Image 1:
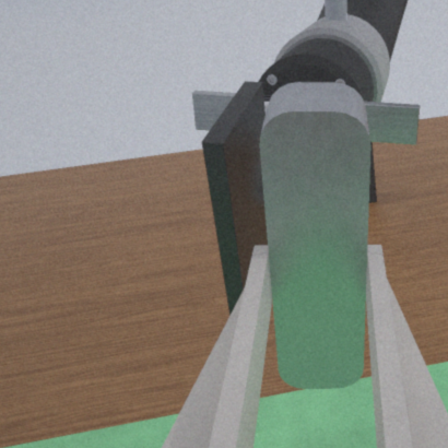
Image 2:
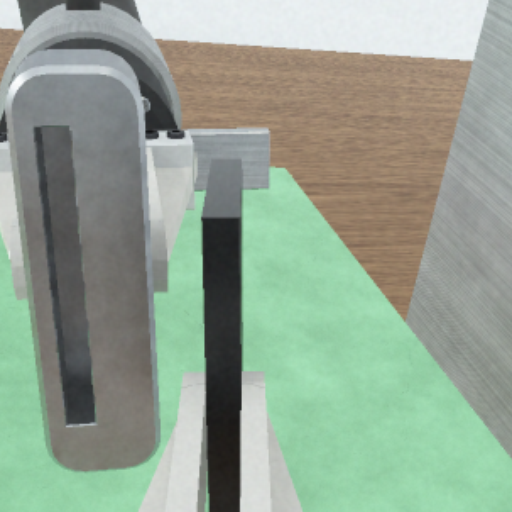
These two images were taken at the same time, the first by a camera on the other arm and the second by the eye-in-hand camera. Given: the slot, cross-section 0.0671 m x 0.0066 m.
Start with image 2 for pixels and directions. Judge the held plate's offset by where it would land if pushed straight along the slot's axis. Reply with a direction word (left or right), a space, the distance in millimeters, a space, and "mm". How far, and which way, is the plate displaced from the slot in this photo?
right 33.2 mm
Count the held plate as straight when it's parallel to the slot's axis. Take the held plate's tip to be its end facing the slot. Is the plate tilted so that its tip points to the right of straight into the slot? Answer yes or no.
yes
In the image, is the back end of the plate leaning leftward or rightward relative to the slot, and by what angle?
Leftward, 8°
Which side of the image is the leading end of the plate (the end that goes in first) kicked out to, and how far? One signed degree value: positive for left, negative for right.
-8°
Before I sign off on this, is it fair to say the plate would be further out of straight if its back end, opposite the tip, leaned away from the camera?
No
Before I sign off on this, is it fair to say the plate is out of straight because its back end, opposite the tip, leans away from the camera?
No
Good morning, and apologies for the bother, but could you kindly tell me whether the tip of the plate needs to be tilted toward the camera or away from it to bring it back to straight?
Toward
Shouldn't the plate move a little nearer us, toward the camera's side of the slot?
Yes
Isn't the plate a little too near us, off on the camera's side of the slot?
No
